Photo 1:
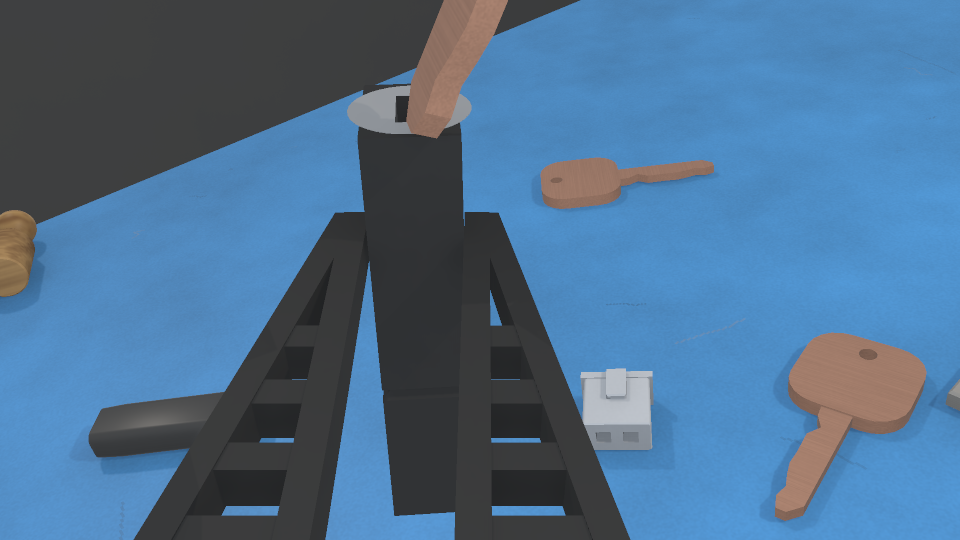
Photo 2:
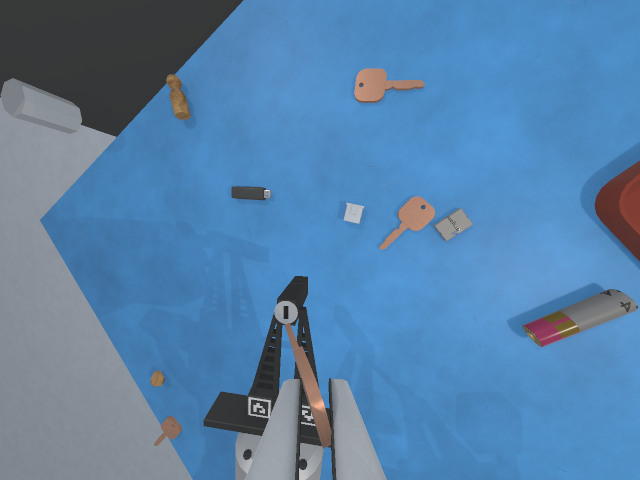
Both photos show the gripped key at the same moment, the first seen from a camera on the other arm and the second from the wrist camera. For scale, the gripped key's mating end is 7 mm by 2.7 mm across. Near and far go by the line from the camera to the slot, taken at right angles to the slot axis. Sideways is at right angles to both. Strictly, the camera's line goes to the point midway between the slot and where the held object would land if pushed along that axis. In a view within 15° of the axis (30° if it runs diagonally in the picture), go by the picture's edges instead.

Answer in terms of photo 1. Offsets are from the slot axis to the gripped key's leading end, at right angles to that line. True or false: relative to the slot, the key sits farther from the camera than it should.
False
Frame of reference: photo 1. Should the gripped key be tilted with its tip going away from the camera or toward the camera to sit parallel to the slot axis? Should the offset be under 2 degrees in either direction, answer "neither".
Toward
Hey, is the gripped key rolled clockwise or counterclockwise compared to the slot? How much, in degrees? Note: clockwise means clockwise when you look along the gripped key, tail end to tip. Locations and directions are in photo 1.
Counterclockwise, 14.7 degrees
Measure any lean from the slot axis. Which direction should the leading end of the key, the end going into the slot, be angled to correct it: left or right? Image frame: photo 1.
right
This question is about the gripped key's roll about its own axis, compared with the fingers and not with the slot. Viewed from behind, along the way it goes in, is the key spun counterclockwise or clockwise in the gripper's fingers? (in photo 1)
counterclockwise
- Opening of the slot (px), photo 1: x=409, y=108
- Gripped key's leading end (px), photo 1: x=421, y=129
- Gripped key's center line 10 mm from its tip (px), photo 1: x=460, y=38
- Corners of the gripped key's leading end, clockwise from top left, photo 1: x=406, y=121, x=431, y=126, x=436, y=138, x=411, y=133
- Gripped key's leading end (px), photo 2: x=287, y=326
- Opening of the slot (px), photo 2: x=285, y=312
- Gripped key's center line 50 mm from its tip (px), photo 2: x=316, y=406
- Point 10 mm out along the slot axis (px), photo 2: x=281, y=320
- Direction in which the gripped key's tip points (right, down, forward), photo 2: [-0.31, -0.19, 0.93]
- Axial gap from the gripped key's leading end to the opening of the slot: 1 mm
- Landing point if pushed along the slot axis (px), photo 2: x=288, y=325
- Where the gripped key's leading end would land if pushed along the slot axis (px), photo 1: x=421, y=137
